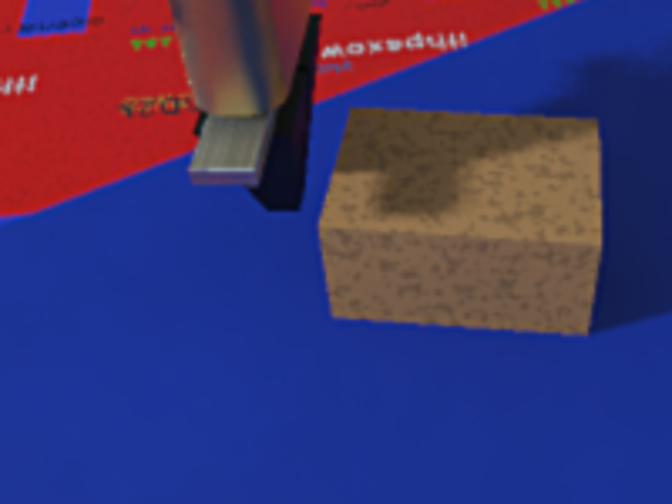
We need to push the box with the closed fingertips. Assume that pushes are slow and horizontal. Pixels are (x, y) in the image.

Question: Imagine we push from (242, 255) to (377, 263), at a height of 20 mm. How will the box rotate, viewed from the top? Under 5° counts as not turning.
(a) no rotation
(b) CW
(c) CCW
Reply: c
